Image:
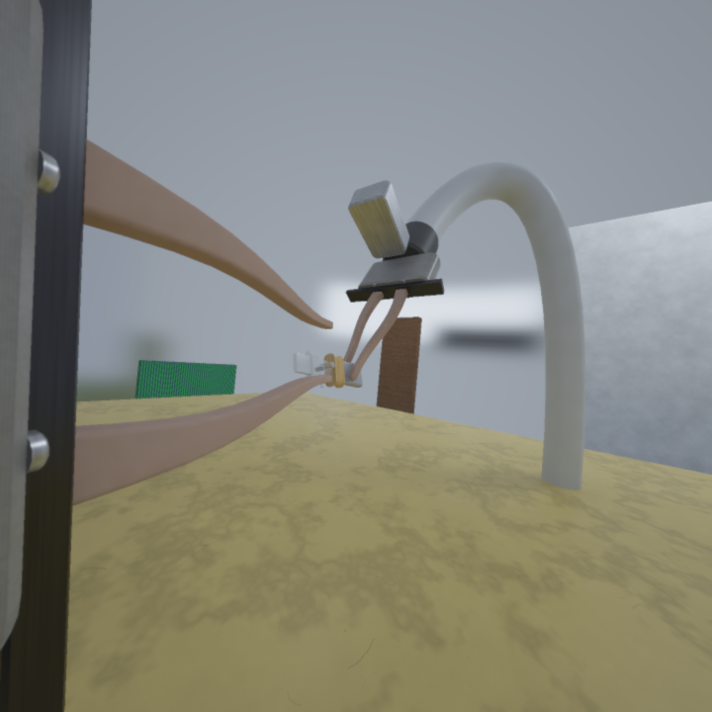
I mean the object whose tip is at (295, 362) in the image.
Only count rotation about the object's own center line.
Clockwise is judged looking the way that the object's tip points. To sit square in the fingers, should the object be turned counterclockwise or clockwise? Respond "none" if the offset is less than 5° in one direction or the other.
counterclockwise
